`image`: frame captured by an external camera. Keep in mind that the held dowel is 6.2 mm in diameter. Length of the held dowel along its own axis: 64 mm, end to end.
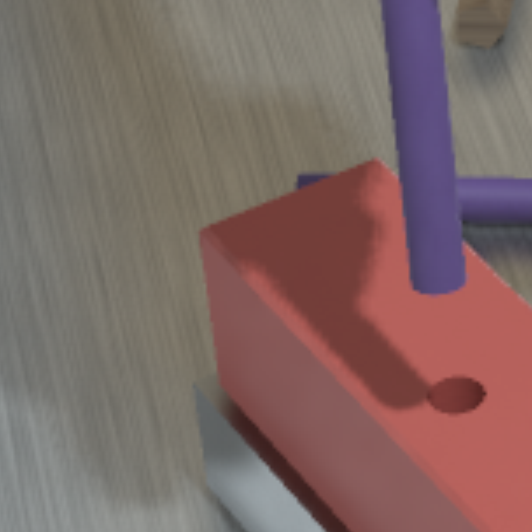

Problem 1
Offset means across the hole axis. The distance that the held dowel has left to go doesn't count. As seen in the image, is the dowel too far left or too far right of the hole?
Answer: Too far left
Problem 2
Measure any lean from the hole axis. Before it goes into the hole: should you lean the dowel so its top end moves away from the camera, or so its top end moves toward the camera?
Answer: toward
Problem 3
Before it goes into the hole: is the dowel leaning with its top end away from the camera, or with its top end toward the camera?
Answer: away
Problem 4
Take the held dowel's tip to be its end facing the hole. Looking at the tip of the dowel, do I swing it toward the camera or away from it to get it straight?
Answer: Away
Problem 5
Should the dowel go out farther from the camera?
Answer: Yes
